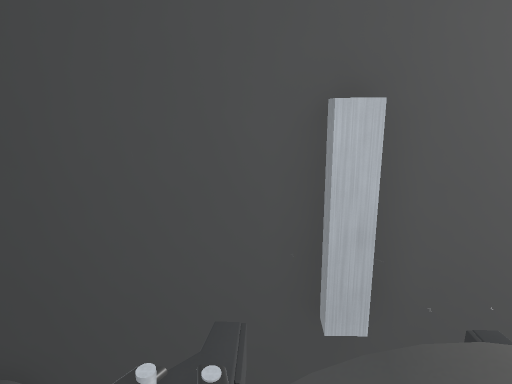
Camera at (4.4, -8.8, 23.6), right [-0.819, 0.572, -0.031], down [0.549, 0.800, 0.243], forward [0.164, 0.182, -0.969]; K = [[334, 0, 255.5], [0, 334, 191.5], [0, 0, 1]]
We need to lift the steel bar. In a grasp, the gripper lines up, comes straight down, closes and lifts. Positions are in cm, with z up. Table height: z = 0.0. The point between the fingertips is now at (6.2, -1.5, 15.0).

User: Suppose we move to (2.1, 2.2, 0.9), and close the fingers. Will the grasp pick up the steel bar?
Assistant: No.

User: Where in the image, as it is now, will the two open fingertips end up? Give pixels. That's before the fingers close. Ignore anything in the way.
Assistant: (336, 218) and (427, 221)

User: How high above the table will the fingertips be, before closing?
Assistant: 0.9 cm
